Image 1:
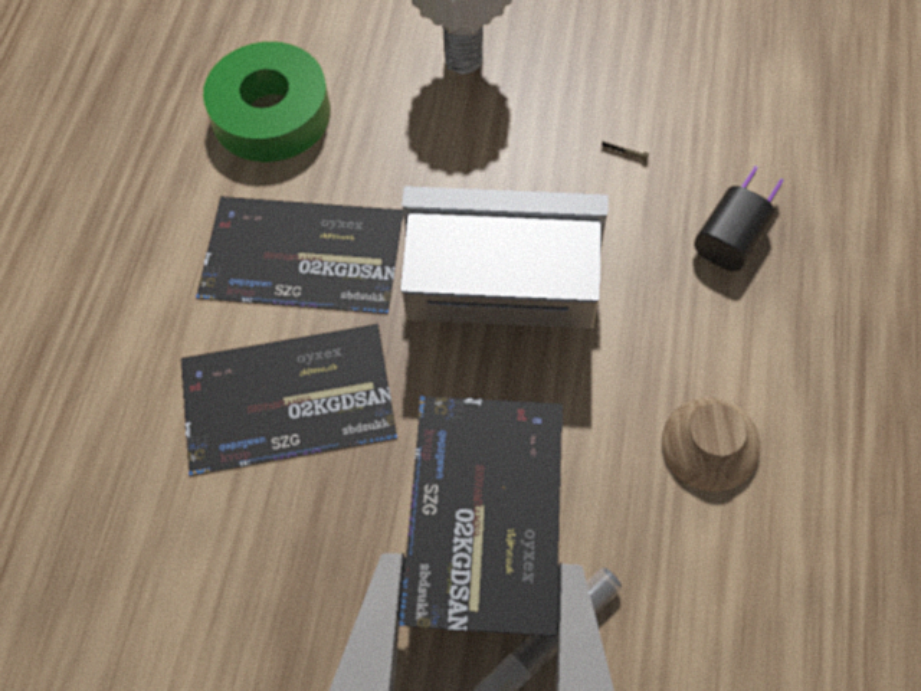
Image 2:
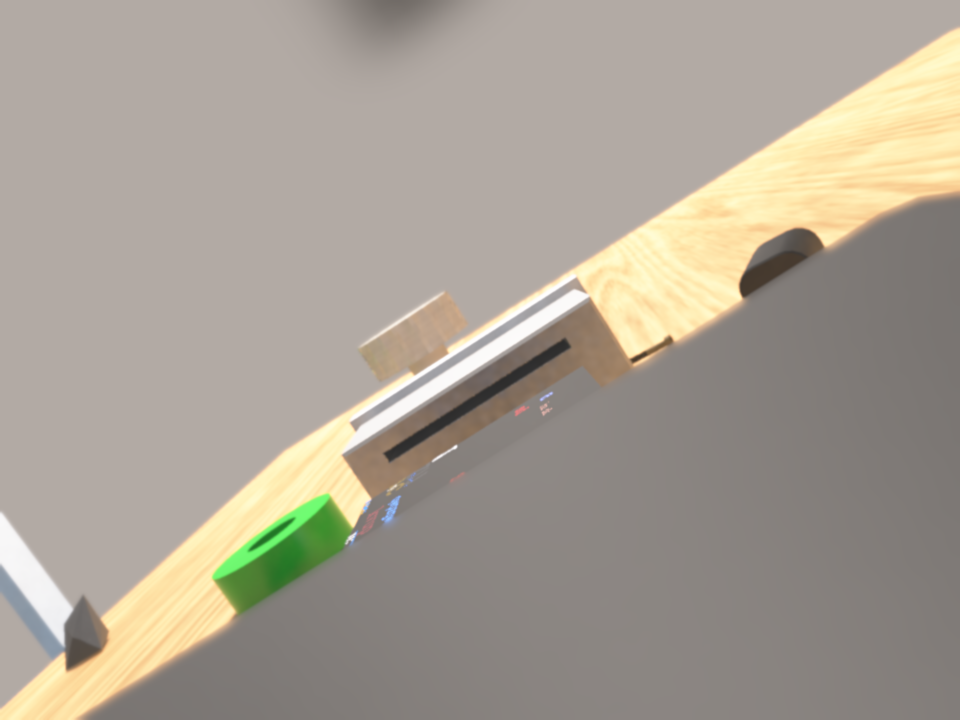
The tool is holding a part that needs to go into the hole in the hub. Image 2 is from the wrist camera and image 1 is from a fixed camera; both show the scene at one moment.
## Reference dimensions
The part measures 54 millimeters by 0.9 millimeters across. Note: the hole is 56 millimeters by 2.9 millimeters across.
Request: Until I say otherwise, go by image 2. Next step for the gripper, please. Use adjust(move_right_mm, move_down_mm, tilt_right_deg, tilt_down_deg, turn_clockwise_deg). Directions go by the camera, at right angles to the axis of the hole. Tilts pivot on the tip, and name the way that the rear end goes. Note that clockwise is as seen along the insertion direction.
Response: adjust(0.2, -0.1, 0, 0, 0)
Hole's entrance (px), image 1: (497, 305)
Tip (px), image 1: (491, 400)
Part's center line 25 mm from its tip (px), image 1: (487, 462)
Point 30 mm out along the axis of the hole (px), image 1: (493, 374)
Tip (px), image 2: (473, 436)
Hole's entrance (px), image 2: (476, 401)
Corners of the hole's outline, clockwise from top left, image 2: (383, 453), (565, 337), (571, 347), (389, 462)
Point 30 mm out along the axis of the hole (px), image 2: (475, 425)
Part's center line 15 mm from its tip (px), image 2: (472, 454)
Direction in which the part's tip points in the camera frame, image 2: [0.01, -0.13, 0.99]
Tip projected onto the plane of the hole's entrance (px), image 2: (475, 401)
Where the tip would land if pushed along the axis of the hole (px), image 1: (496, 305)
